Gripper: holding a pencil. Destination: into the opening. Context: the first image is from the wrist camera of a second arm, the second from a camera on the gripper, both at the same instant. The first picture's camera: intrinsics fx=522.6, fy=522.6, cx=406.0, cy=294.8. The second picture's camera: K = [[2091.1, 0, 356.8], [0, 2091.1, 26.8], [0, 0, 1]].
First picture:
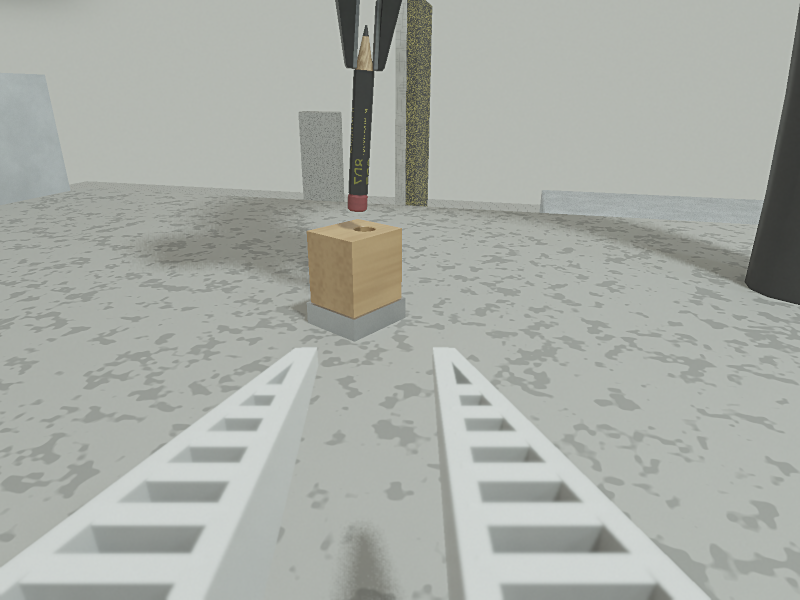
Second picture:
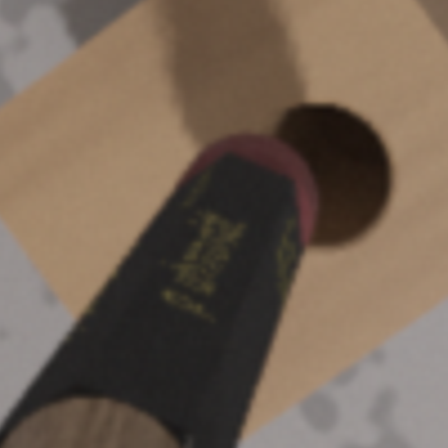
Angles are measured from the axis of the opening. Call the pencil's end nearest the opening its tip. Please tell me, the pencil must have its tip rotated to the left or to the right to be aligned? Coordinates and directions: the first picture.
To the right.
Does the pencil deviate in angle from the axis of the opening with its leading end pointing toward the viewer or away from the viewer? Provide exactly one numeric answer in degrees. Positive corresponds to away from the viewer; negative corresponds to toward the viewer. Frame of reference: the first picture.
-0.6
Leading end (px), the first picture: (357, 210)
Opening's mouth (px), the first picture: (364, 228)
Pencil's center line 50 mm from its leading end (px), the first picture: (362, 107)
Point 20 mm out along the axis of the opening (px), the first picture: (363, 190)
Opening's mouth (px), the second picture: (318, 175)
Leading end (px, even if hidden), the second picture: (249, 199)
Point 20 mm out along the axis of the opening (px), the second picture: (277, 227)
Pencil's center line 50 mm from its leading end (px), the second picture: (148, 391)
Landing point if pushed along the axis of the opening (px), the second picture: (271, 175)
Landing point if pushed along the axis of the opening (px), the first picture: (357, 229)
